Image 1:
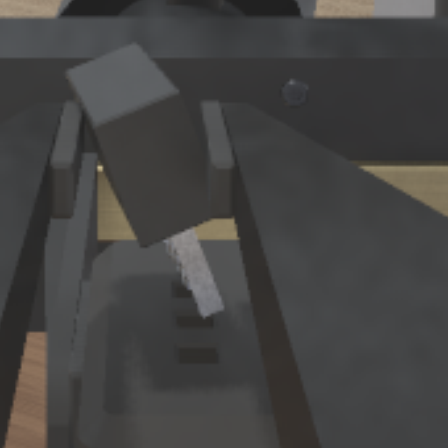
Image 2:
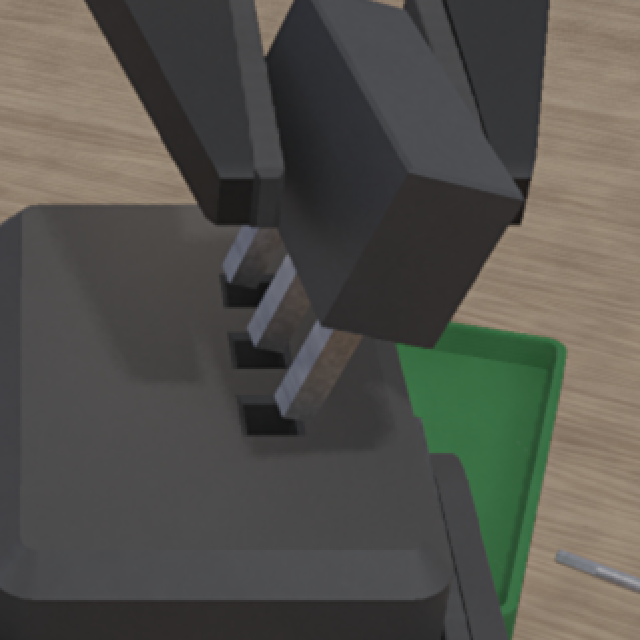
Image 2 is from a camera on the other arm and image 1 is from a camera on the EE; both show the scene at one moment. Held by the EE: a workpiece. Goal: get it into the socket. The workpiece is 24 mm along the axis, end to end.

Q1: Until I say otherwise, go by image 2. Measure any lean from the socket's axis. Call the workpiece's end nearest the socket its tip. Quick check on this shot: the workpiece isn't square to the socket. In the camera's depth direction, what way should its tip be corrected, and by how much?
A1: Away from the camera, 4°
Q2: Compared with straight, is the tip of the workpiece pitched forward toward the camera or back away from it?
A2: The tip is pitched forward toward the camera.
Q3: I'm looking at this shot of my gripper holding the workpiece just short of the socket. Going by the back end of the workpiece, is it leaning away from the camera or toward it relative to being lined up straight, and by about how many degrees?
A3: Away from the camera, 4°
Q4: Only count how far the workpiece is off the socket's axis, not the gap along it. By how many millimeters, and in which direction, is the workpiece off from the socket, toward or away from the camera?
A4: 2.7 mm toward the camera
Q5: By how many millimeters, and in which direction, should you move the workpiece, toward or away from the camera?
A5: 2.7 mm away from the camera
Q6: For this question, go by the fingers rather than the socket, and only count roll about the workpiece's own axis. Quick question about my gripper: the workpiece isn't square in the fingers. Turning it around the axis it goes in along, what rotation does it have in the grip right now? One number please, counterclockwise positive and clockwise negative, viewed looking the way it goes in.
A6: 10°
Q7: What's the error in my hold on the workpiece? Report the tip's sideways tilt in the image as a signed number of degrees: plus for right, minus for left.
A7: -20°
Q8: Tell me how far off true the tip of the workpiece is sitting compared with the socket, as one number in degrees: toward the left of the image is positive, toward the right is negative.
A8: 20°
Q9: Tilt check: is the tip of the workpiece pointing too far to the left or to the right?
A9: left
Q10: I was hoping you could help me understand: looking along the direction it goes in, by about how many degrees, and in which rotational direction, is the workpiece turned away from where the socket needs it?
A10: 10° counterclockwise
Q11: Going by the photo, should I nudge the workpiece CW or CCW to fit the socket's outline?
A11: Nudge it 10° CW.
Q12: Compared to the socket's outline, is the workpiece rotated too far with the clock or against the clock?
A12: against
